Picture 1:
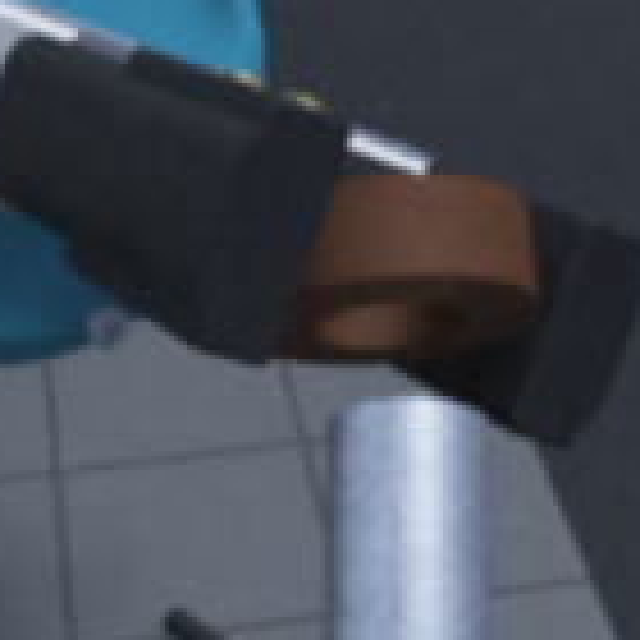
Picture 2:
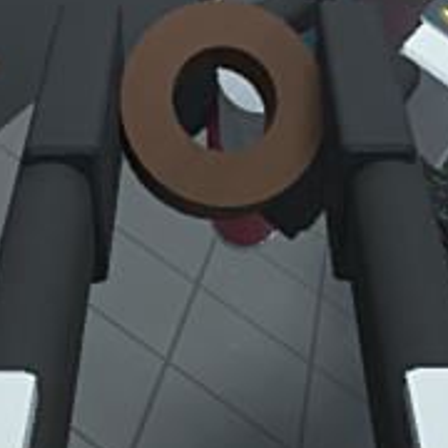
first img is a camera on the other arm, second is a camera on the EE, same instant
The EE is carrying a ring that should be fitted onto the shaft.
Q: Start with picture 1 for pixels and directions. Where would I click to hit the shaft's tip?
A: [407, 425]
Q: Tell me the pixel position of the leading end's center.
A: [390, 326]
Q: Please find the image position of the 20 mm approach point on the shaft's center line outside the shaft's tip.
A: [407, 143]
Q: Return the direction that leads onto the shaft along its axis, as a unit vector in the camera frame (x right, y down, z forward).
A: [0.00, 0.95, -0.30]
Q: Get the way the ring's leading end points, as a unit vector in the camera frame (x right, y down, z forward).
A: [0.10, 0.97, -0.21]
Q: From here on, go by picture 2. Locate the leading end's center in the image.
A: [215, 117]
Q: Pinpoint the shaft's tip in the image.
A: [260, 70]
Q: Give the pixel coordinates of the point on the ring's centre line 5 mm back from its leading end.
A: [221, 103]
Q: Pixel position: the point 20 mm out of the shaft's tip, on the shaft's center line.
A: [266, 10]
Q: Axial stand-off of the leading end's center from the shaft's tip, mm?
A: 10.9 mm
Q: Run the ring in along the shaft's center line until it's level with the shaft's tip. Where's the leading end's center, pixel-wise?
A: [216, 142]
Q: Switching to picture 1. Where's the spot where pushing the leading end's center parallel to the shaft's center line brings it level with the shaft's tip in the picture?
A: [390, 472]
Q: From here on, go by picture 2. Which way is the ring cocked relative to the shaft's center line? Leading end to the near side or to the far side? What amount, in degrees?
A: 1° to the near side
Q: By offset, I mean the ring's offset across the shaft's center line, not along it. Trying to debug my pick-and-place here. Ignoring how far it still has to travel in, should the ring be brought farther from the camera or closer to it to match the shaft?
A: Farther
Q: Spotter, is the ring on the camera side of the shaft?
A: Yes
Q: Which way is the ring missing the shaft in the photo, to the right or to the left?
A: It's missing it to the left.
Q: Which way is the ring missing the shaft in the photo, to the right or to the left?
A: It's missing it to the left.
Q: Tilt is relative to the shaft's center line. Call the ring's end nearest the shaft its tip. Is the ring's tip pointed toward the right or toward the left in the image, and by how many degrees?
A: Toward the left, 8°
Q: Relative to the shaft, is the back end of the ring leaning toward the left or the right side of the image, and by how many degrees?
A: Toward the right side, 8 degrees
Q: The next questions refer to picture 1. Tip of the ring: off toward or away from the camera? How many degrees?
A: Away, 5°
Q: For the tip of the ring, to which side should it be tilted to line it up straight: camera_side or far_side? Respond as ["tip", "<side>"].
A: ["tip", "camera_side"]
